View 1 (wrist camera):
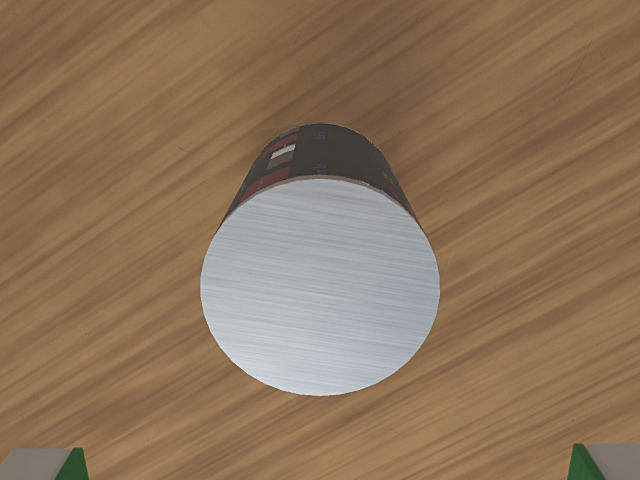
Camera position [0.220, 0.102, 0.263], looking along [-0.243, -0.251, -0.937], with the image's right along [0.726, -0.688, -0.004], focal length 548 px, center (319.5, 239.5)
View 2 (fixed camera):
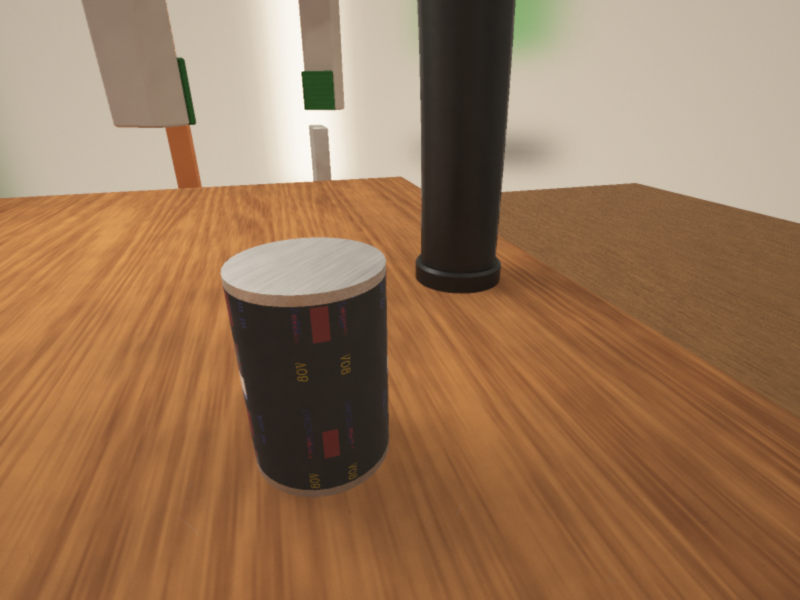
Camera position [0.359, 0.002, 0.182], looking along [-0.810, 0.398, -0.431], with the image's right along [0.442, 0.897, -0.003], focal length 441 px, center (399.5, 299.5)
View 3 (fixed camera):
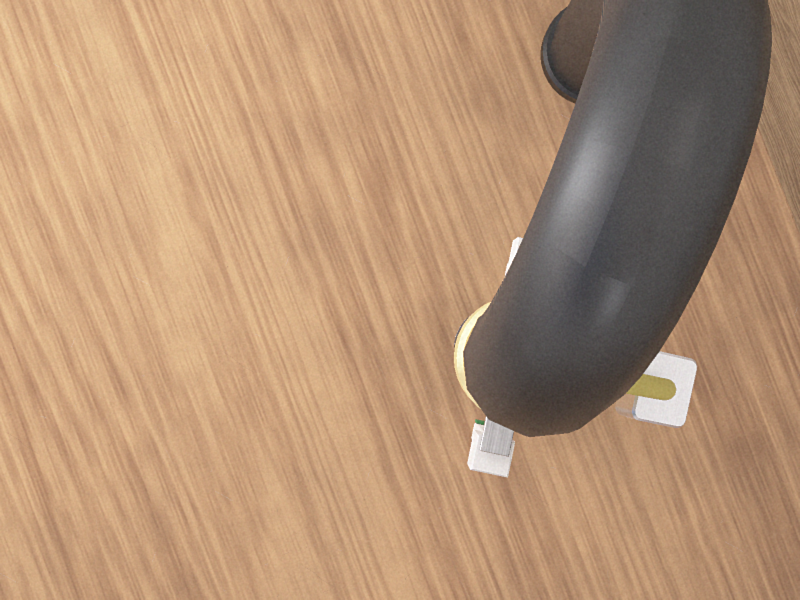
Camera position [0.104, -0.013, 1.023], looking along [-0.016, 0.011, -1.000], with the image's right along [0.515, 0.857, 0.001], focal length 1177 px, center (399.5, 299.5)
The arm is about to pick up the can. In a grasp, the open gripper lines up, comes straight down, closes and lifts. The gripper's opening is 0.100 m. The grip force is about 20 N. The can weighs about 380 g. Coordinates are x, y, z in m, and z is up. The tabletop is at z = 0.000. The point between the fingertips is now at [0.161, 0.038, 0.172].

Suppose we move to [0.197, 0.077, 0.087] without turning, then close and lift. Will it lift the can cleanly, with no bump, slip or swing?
No

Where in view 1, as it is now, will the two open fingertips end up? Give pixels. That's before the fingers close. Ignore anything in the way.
[168, 147] and [479, 143]

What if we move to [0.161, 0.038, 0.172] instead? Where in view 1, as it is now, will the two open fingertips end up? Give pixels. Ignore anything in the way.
[88, 478] and [565, 474]

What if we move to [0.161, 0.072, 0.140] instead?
[32, 302] and [433, 298]

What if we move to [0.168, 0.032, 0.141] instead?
[172, 387] and [553, 383]
